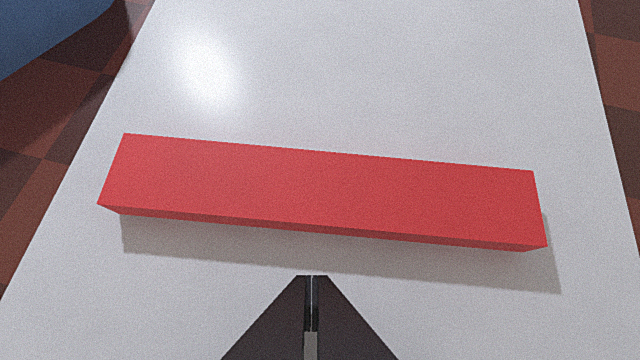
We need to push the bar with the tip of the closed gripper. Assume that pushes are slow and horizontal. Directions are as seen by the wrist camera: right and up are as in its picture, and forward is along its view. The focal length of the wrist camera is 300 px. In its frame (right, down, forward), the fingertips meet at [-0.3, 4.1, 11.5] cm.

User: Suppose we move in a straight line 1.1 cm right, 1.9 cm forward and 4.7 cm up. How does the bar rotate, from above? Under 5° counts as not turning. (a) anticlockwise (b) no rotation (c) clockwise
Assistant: a

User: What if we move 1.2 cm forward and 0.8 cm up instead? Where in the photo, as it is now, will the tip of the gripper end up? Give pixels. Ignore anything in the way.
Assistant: [312, 258]

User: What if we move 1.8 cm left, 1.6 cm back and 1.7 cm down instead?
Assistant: [255, 355]

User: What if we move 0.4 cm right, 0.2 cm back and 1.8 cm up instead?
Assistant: [321, 241]

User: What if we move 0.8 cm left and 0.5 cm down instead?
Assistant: [291, 301]

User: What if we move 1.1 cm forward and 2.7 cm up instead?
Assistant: [312, 213]
